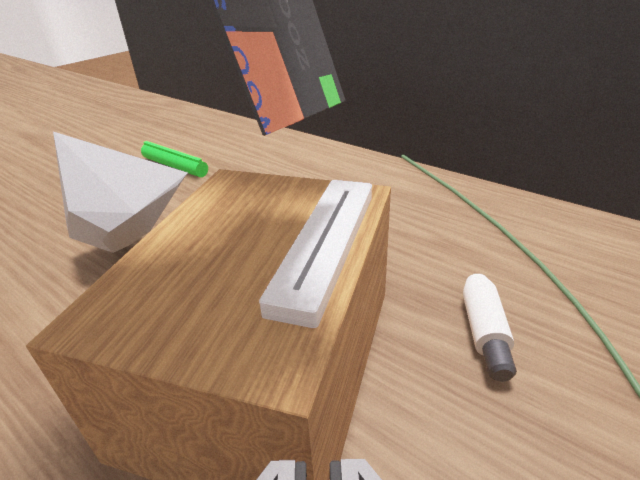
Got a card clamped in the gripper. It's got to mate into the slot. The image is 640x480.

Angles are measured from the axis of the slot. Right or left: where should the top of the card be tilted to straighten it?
right
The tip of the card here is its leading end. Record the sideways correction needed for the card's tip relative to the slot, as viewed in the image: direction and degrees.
Left, 17.1°
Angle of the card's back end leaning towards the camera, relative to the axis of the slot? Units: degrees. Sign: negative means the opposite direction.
-17.6
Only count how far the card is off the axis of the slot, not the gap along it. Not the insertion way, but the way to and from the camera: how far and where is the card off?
2.1 mm too close to the camera
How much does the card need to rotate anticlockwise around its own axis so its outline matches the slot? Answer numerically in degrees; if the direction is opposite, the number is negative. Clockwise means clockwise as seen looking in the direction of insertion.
1.0
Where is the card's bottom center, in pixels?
[312, 114]
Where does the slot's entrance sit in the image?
[325, 231]
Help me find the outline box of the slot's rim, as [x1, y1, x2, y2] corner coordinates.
[292, 190, 349, 288]
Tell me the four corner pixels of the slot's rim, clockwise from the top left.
[344, 190], [349, 190], [299, 288], [292, 287]
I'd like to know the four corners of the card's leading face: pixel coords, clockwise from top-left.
[266, 135], [341, 102], [344, 101], [269, 133]
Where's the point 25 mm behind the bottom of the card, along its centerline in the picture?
[276, 12]
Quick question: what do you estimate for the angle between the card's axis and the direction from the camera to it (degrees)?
88.9°
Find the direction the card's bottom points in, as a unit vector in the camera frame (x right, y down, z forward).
[0.34, 0.90, 0.28]
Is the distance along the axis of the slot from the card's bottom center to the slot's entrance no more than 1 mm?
No
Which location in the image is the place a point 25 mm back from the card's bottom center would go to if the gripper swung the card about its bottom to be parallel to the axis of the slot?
[306, 4]
